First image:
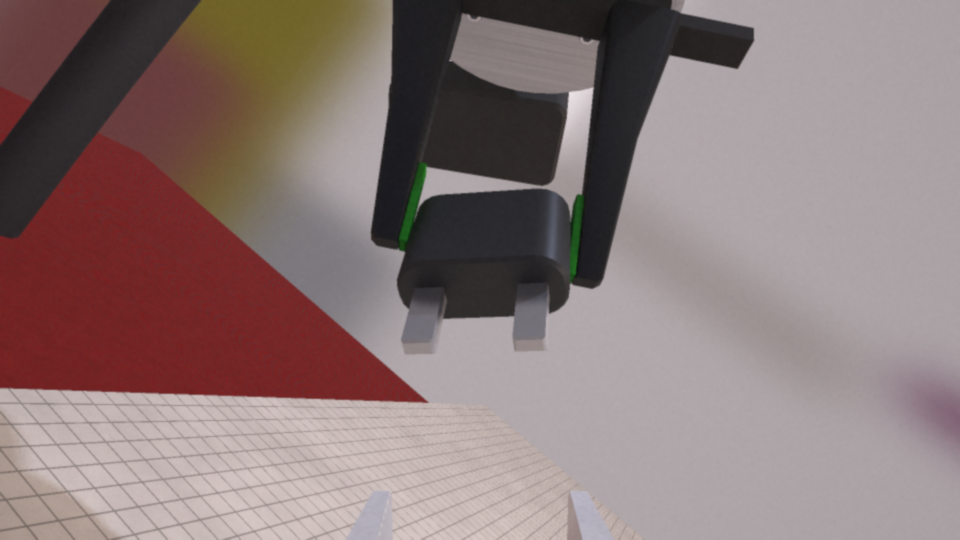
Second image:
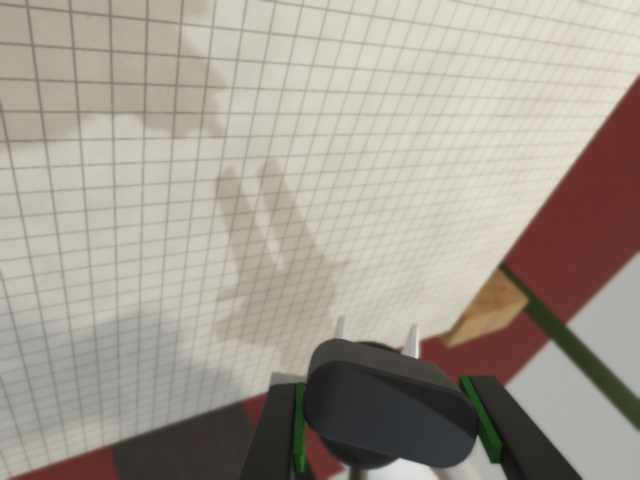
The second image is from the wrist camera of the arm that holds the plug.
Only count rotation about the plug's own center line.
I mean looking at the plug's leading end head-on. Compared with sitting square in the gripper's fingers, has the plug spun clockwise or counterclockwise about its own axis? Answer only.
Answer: counterclockwise
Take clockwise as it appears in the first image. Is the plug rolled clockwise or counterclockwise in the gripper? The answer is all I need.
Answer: counterclockwise
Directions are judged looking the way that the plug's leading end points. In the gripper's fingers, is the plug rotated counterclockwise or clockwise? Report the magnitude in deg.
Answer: clockwise, 17 degrees
